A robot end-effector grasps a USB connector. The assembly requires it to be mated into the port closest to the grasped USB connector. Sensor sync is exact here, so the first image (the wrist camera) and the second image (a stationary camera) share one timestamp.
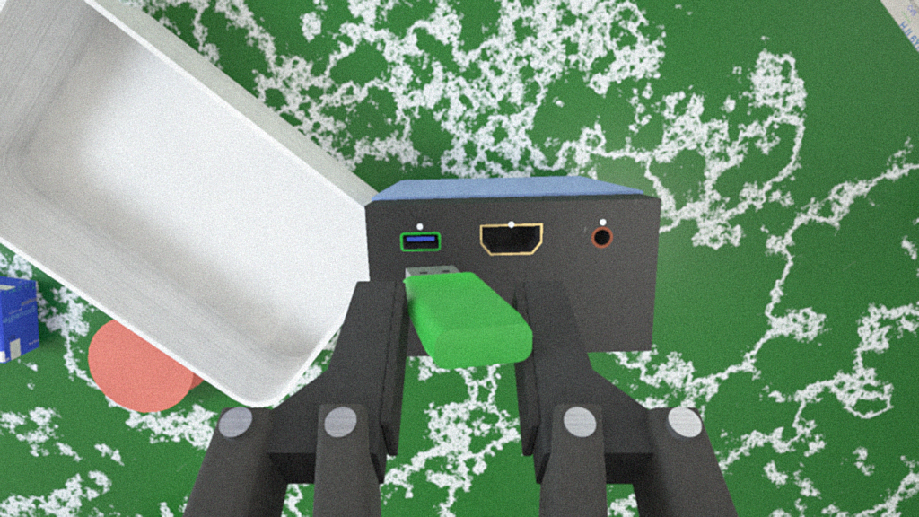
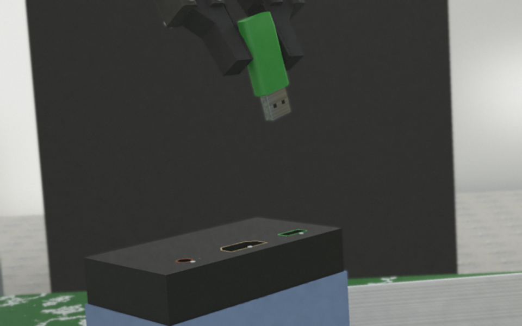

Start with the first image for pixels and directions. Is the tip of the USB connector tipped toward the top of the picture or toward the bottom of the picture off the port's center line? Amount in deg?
0 degrees
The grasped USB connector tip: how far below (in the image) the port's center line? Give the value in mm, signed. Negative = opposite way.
-2
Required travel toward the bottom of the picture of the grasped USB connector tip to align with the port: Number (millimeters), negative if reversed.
+2
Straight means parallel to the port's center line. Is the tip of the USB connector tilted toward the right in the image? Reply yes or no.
no
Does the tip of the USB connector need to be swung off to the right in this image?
Yes.
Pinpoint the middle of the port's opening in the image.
[420, 241]
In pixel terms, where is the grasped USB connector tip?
[430, 275]
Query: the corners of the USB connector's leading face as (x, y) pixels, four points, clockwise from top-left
[405, 267], [453, 264], [453, 282], [405, 285]
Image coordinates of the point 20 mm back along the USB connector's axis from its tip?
[448, 299]
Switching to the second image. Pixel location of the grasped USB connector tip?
[278, 116]
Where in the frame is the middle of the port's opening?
[292, 232]
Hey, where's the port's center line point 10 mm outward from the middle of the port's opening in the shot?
[291, 211]
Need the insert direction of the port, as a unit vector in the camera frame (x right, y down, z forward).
[0.06, 0.99, 0.12]
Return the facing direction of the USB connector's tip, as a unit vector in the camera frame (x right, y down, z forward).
[0.24, 0.93, 0.28]
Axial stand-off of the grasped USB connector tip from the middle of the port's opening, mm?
54 mm
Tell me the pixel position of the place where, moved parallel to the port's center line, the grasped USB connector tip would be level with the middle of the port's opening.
[285, 235]
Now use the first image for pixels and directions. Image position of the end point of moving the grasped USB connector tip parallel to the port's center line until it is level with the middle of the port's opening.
[438, 236]
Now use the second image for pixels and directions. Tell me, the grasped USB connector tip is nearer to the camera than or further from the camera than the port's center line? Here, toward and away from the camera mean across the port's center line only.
nearer
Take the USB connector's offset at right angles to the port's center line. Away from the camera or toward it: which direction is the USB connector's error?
Toward the camera.
